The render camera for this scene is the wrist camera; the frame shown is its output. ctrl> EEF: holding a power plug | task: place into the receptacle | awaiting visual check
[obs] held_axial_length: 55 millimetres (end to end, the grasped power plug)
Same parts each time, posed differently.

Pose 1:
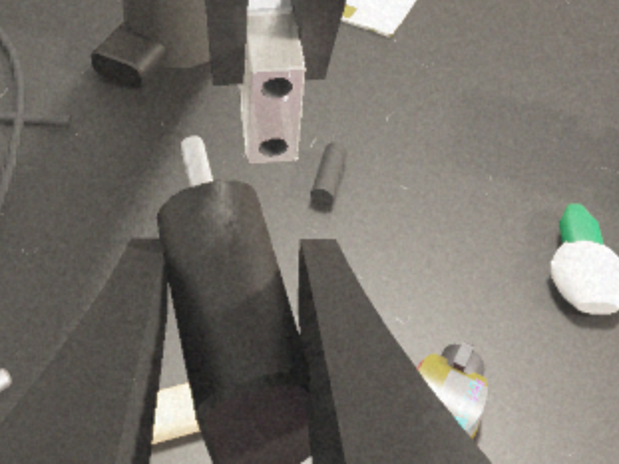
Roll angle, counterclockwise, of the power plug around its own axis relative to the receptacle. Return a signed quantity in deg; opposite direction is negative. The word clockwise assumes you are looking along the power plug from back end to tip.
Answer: 8
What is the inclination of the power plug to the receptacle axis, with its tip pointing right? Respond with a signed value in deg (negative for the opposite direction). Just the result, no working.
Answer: -8
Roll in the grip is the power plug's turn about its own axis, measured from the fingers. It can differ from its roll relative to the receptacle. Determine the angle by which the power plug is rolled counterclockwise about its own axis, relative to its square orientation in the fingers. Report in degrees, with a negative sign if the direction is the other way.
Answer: 8
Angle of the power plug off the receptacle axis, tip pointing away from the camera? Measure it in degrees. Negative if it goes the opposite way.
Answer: 1
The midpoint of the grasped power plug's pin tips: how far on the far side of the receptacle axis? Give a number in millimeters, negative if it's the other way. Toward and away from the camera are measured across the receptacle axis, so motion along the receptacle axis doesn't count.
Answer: 5.0
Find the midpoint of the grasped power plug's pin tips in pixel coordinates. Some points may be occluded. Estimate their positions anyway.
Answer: [198, 171]
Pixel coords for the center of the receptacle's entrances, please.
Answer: [275, 118]

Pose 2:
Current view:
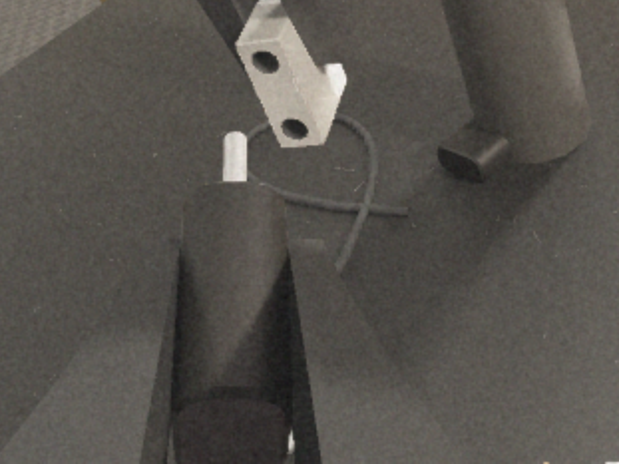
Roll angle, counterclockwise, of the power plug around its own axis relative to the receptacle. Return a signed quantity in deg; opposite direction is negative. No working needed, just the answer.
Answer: -24
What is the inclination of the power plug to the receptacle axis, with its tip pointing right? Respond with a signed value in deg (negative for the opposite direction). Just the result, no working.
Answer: -19
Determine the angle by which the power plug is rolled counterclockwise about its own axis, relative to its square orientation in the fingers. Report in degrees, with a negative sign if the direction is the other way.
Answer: 0
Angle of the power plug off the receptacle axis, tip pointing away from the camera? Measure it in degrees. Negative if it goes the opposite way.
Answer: -2
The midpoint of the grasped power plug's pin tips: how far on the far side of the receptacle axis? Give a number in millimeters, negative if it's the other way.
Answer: 2.5
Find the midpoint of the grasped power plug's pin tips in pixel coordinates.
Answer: [235, 166]
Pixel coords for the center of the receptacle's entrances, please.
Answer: [280, 96]

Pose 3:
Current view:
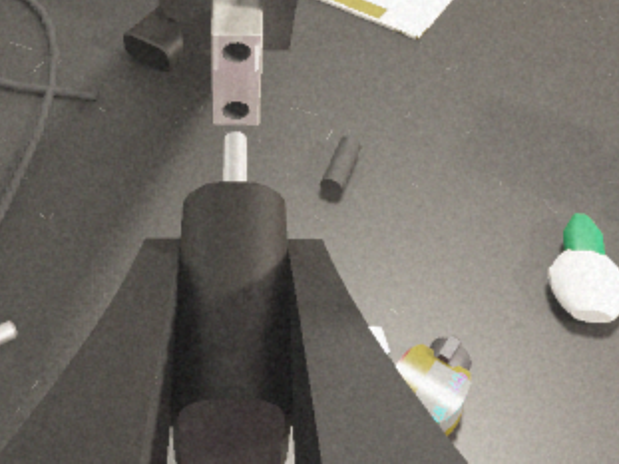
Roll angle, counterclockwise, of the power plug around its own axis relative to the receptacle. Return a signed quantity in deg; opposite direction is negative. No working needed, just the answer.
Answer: 0
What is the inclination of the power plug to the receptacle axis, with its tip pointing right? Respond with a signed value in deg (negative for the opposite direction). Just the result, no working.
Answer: 0
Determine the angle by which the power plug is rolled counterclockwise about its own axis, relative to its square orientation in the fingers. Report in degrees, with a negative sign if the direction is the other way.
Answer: 0
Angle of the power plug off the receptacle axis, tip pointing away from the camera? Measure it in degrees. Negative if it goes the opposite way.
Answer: 0
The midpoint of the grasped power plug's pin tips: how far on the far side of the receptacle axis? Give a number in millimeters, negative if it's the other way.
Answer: 0.0
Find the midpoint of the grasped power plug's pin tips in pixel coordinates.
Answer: [235, 166]
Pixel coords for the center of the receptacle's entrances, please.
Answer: [236, 82]
